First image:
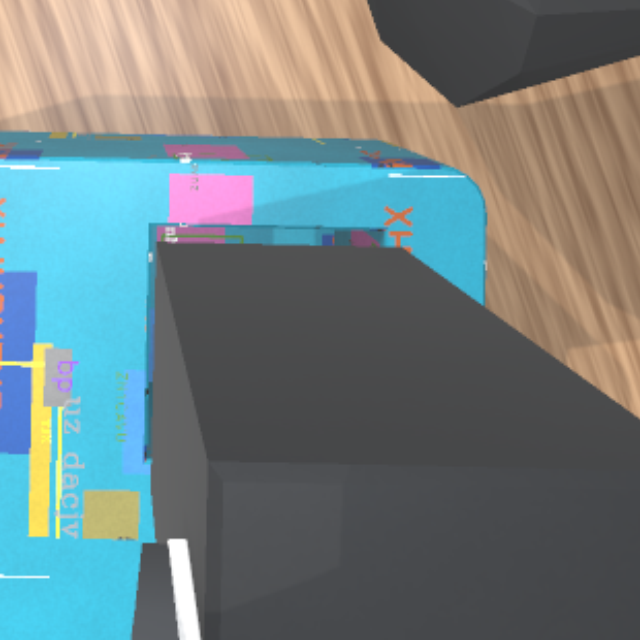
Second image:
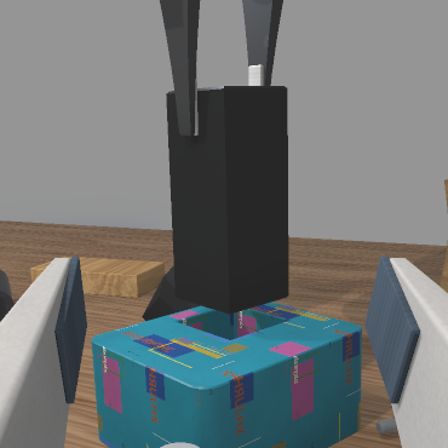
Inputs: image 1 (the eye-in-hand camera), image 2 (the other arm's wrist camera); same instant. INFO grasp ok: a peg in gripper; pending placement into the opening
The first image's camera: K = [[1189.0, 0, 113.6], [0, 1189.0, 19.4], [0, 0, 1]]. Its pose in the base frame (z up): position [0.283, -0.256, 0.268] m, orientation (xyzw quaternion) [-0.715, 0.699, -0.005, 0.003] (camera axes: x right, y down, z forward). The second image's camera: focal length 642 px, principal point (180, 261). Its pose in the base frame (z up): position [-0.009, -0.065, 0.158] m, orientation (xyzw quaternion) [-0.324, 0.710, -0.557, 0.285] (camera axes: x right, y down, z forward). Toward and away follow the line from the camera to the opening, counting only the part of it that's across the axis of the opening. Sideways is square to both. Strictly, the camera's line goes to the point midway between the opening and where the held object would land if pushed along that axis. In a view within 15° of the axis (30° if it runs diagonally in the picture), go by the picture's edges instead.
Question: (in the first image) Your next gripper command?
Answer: It's lined up and straight, so push it straight in.
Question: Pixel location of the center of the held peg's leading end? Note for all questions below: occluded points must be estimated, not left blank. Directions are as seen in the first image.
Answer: (275, 366)
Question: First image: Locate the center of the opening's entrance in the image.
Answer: (266, 346)
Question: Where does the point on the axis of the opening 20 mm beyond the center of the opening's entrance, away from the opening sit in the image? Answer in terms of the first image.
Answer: (282, 378)
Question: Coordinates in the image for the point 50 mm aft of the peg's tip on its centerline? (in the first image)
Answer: (330, 475)
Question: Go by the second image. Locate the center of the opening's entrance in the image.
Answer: (231, 320)
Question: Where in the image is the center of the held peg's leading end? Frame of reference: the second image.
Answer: (231, 298)
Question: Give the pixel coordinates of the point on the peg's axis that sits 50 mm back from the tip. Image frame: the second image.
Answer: (229, 203)
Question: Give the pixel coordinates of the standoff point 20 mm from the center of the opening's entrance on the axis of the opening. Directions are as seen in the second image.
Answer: (230, 283)
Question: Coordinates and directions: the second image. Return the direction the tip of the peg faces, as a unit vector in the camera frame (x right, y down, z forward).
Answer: [0.04, 0.98, 0.21]
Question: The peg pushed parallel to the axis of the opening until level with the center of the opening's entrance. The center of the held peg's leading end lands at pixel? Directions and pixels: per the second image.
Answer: (232, 320)
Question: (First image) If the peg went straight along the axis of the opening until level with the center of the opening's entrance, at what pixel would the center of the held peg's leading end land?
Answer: (266, 347)
